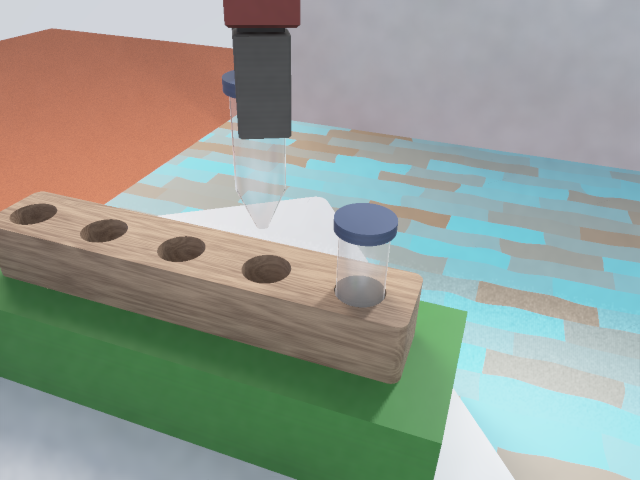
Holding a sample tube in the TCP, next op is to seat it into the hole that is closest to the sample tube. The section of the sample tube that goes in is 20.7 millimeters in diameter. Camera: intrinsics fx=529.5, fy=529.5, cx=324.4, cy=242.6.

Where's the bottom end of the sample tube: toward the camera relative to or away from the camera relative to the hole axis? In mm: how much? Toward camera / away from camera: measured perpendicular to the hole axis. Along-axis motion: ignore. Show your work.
Tip at [262, 226], hole at [266, 268]
Gap along the axis ≈ 20.0 mm
Pushed straight in, it lands at [264, 264]
Its miss has a component of 4.5 px away from the camera
Scale that way ≈ 1.28 px/mm
Offset = 4.5 / 1.28 = 3.5 mm
Answer: Away, 3.5 mm
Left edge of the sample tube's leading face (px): [256, 226]
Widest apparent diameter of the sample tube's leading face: 12 px
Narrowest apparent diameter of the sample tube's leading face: 6 px
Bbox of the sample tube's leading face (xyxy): [256, 222, 268, 229]
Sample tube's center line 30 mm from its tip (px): [259, 161]
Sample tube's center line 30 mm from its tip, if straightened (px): [259, 161]
